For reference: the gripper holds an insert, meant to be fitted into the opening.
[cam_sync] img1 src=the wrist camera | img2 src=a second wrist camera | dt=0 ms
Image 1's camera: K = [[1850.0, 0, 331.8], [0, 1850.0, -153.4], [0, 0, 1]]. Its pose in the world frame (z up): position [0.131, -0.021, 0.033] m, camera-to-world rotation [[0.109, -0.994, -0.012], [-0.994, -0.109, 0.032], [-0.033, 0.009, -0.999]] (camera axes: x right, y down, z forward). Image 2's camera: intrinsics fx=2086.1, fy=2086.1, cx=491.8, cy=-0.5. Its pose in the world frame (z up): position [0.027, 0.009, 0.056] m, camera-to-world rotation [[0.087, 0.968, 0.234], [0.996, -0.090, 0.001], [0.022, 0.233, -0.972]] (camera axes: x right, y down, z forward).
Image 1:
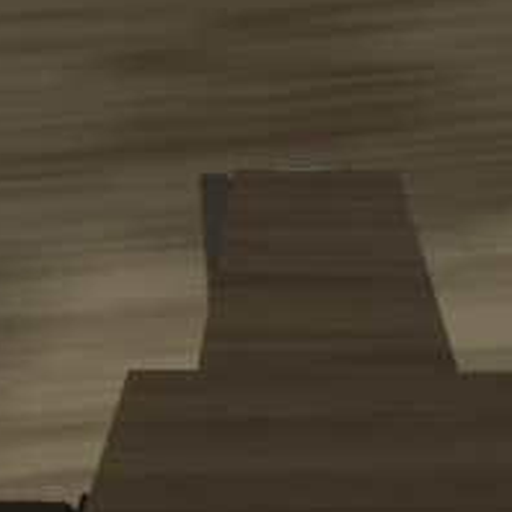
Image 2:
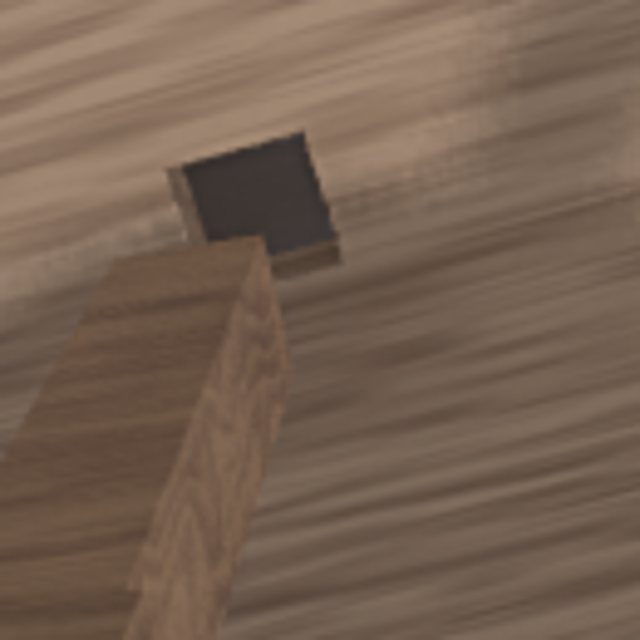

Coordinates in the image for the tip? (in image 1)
[315, 252]

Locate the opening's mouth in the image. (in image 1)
[280, 245]

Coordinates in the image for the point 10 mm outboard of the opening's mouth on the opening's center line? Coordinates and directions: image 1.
[273, 271]

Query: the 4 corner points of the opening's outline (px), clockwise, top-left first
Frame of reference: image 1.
[199, 175], [350, 165], [361, 315], [211, 325]

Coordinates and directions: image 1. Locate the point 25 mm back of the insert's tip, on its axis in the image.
[319, 334]

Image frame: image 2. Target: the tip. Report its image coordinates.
[204, 316]

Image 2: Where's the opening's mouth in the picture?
[254, 217]

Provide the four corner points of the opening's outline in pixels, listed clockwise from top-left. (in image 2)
[165, 170], [302, 132], [343, 263], [208, 300]

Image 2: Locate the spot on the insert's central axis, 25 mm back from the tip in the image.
[152, 443]

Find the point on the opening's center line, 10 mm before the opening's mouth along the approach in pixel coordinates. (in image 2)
[245, 254]

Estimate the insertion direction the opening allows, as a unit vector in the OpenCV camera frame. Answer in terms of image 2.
[-0.02, -0.23, 0.97]

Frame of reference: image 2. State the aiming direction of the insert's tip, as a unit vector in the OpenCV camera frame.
[0.03, -0.24, 0.97]

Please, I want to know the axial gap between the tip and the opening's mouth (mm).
16

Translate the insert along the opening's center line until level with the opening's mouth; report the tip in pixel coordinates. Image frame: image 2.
[223, 254]

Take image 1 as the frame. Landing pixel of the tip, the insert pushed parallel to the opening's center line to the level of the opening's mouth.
[322, 212]

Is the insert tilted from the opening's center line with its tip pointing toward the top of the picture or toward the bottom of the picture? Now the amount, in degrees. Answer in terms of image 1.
0°

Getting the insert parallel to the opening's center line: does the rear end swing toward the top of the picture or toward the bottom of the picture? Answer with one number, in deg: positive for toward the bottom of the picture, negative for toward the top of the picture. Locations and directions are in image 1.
0

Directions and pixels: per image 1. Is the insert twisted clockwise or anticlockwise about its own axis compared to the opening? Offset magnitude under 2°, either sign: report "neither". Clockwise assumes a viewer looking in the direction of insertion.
clockwise

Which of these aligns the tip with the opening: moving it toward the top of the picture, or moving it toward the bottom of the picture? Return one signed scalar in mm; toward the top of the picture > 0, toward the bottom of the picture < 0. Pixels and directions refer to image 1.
-3

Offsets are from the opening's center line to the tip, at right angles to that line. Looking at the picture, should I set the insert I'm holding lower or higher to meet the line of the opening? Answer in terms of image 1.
lower

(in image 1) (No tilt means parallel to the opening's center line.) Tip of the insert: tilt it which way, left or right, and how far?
3° to the right

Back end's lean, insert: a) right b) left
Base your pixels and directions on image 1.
a

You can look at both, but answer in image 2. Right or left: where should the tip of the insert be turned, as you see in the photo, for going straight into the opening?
left

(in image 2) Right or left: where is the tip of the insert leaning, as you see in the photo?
right
